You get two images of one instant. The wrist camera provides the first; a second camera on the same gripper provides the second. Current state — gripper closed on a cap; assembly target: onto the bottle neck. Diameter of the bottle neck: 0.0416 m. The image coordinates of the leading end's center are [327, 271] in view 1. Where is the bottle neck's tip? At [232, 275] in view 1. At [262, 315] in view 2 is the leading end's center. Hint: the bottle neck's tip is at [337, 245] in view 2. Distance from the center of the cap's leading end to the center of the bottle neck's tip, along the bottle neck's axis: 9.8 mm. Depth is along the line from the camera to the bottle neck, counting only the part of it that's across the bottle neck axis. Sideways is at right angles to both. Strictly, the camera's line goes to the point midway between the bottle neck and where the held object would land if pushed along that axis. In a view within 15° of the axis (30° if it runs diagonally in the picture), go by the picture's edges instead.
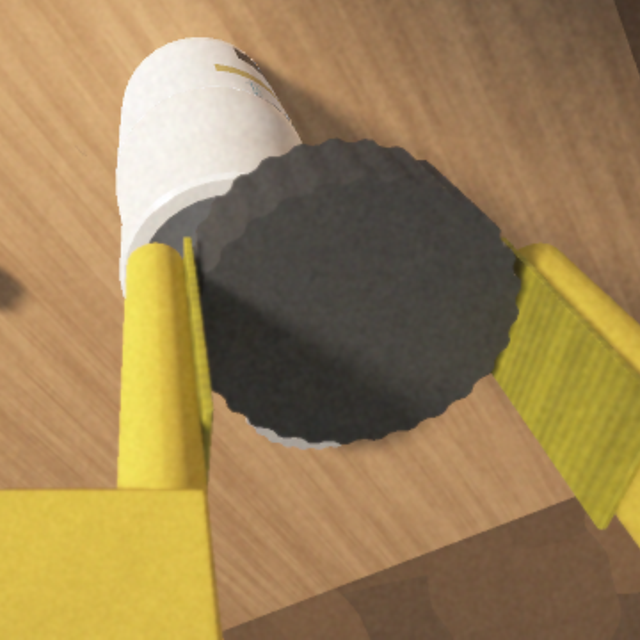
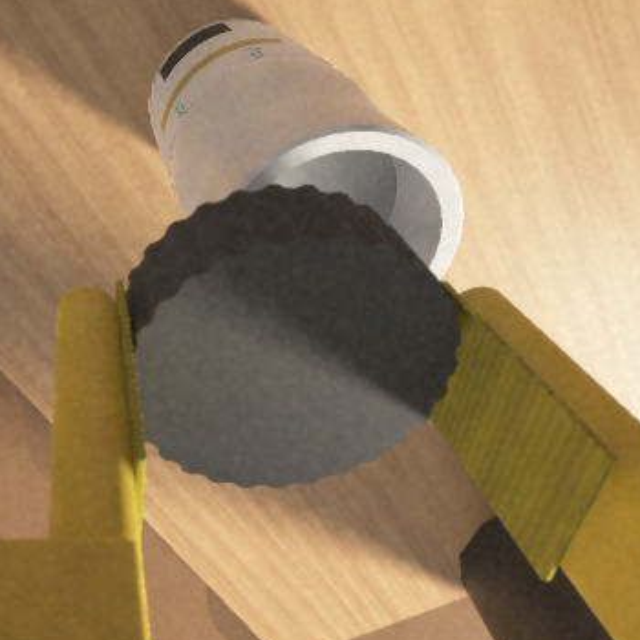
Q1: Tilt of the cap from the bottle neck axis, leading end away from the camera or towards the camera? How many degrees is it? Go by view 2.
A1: towards, 2°
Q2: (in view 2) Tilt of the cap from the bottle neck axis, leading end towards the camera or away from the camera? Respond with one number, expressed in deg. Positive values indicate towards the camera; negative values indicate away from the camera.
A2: 2
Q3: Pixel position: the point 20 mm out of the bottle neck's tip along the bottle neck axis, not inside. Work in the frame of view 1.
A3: [247, 348]
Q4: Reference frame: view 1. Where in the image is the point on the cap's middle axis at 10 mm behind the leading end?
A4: [344, 306]
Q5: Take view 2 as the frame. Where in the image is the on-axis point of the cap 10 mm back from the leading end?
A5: [280, 356]
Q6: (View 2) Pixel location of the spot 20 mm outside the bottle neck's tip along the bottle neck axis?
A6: [387, 312]
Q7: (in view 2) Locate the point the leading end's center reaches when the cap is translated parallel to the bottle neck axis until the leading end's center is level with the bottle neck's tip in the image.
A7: [248, 283]
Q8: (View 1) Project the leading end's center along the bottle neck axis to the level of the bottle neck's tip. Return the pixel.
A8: [313, 241]
